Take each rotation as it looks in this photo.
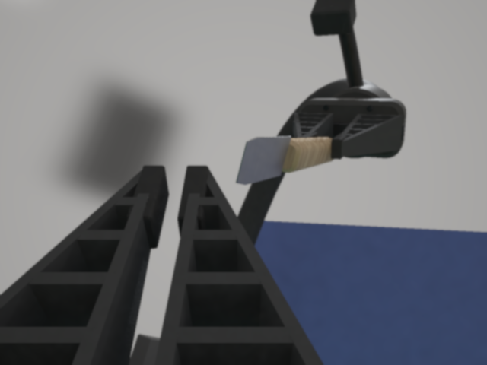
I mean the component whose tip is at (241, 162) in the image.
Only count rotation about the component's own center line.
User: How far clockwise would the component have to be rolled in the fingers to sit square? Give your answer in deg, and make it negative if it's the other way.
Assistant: -13.4
